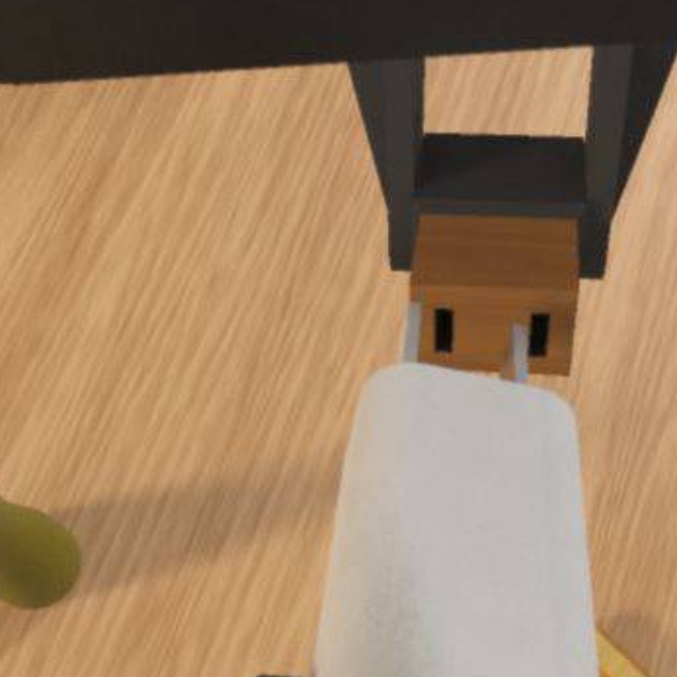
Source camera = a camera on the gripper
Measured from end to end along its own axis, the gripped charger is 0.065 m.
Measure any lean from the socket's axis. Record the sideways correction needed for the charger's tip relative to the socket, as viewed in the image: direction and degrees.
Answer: Right, 2°
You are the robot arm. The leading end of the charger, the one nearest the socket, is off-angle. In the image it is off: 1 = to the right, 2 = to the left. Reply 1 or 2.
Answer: 2
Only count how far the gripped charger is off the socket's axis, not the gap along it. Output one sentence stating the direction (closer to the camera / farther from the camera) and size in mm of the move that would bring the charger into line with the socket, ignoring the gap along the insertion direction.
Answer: Move it 8.7 mm farther from the camera.
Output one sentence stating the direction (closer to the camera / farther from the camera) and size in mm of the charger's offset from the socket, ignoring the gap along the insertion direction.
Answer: The charger is 8.7 mm closer to the camera.
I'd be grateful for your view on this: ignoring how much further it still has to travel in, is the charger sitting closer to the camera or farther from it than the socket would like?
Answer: closer
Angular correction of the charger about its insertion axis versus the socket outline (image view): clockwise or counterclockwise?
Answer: counterclockwise
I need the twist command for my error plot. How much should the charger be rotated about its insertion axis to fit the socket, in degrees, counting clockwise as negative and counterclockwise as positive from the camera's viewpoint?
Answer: 13°
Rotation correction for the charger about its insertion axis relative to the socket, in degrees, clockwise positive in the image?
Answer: -13
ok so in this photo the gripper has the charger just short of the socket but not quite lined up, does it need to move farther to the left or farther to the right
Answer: farther to the right
